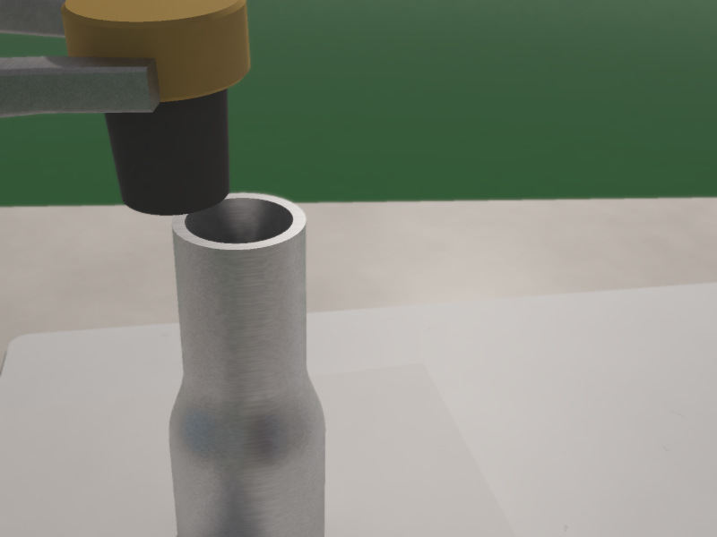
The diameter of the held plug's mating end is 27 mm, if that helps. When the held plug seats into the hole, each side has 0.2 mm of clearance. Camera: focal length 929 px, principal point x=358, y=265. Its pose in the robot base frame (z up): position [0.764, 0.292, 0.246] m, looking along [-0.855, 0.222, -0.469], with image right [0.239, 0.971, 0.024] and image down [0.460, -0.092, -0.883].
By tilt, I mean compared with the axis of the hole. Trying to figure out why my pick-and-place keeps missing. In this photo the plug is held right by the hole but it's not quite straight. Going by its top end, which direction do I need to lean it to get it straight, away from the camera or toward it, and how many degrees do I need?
Away from the camera, 2°
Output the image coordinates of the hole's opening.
x=239, y=219
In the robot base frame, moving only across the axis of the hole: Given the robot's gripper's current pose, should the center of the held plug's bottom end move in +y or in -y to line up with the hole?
+y
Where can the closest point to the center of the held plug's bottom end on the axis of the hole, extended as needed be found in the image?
x=237, y=166
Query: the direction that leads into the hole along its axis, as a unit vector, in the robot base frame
[0.00, 0.00, -1.00]
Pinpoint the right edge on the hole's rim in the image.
x=293, y=217
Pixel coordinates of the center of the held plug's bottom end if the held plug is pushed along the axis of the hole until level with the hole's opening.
x=180, y=246
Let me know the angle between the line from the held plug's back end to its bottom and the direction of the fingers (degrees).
90 degrees
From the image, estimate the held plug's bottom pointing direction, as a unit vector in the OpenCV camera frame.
[0.00, 0.86, 0.51]
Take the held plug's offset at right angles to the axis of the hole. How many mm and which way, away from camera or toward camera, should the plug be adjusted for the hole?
14 mm away from the camera.
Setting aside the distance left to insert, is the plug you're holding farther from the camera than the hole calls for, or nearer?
Nearer
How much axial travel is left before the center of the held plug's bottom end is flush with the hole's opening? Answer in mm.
14 mm
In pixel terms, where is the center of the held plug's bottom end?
x=176, y=191
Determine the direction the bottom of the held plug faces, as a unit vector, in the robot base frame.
[-0.03, 0.04, -1.00]
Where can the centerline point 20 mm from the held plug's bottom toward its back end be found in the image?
x=166, y=109
